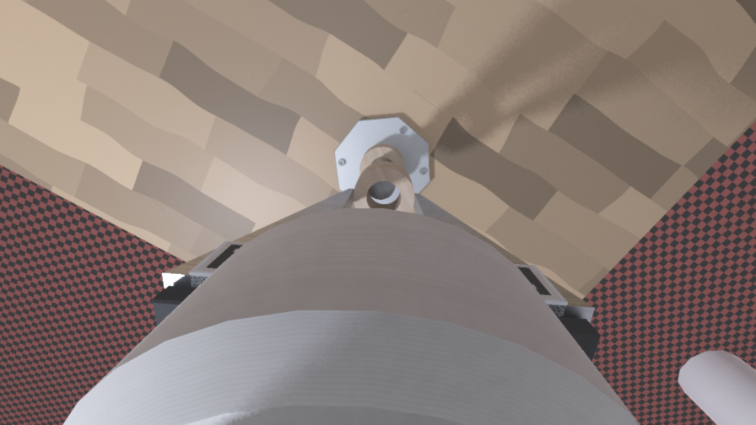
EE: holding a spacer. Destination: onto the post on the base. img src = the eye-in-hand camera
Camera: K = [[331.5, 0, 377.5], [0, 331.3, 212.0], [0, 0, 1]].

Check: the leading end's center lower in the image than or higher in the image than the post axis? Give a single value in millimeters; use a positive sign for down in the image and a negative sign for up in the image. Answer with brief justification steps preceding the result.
Leading end at (384, 189), post at (380, 185)
Gap along the axis ≈ 1.3 mm
Pushed straight on, it lands at (384, 188)
Its miss has a component of 3.2 px down in the image
Scale that way ≈ 1.63 px/mm
Offset = 3.2 / 1.63 = 2.0 mm
Answer: 2.0
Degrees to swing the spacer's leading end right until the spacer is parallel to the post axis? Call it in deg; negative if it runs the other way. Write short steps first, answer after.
Leading end at (384, 189)
10 mm back along its center line: (384, 193)
If it were straight, that would be at (384, 193)
The difference has a component of 0.0 px right
At about 1.77 px/mm, that's 0.0 / 1.77 = 0.0 mm
Its back end leans asin(0.0 / 10) = 0° that way
Answer: 0
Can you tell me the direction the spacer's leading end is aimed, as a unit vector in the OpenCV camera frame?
[0.04, -0.32, 0.95]
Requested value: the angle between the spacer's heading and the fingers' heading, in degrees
0°
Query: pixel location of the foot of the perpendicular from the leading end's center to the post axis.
(380, 185)
